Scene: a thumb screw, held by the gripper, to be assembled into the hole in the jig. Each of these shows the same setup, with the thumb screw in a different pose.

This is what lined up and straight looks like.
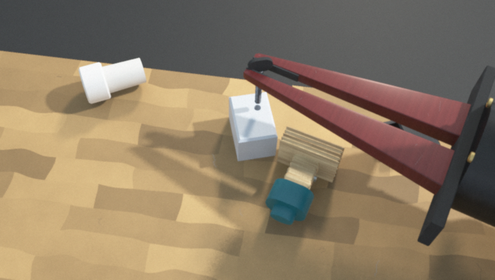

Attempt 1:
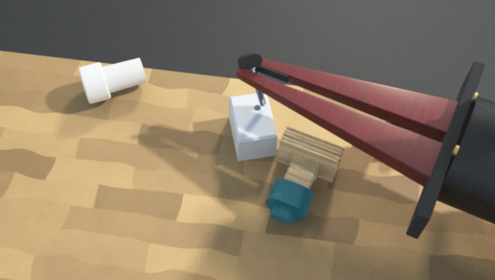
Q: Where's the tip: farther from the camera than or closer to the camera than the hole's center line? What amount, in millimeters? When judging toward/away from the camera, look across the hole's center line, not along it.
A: 0.6 mm farther
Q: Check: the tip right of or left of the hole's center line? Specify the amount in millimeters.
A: 3.4 mm right
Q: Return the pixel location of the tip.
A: (263, 104)
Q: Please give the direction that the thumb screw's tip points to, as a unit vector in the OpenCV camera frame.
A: [0.23, 0.65, 0.72]
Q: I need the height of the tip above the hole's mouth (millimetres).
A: 3.0

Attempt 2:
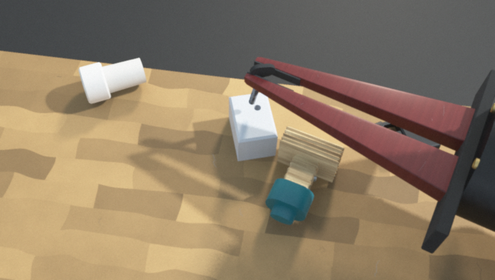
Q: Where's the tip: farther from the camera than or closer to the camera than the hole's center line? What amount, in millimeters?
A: 1.6 mm closer
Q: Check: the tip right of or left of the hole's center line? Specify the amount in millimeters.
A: 3.6 mm left
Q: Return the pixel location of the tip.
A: (251, 102)
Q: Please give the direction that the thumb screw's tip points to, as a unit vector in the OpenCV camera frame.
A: [-0.16, 0.43, 0.89]
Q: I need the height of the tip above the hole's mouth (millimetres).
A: 7.5

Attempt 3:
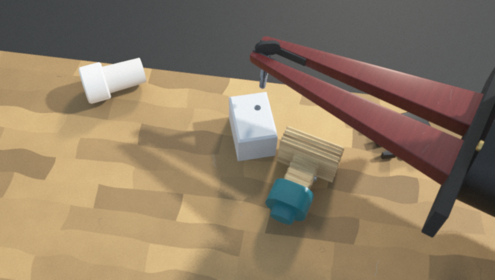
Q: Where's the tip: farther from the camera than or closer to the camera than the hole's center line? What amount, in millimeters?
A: 4.4 mm farther
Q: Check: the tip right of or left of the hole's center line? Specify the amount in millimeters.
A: 2.0 mm right
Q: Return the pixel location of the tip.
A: (262, 86)
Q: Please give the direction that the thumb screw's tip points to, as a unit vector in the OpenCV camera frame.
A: [-0.06, 0.51, 0.86]
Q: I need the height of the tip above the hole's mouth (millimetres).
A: 15.4

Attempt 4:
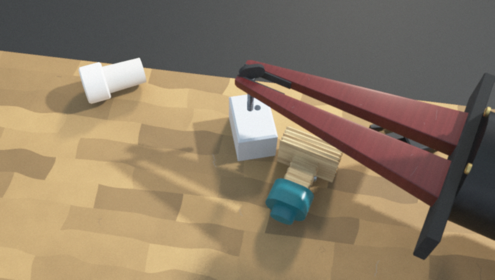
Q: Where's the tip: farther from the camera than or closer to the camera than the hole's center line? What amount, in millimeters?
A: 8.6 mm closer
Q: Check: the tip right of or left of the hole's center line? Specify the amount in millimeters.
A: 4.2 mm left
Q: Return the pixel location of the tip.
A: (250, 109)
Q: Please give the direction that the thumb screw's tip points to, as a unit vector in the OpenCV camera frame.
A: [-0.02, 0.53, 0.85]
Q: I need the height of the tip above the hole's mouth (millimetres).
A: 10.5

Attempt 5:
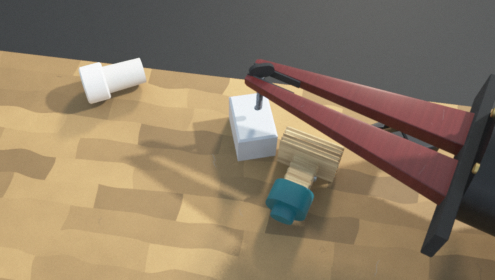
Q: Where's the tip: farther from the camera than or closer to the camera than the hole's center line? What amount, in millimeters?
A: 5.7 mm closer
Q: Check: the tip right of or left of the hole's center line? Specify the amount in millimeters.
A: 0.9 mm right
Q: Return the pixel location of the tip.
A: (259, 107)
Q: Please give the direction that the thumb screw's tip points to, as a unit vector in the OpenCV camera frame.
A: [-0.02, 0.53, 0.85]
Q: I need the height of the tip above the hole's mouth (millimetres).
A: 8.3
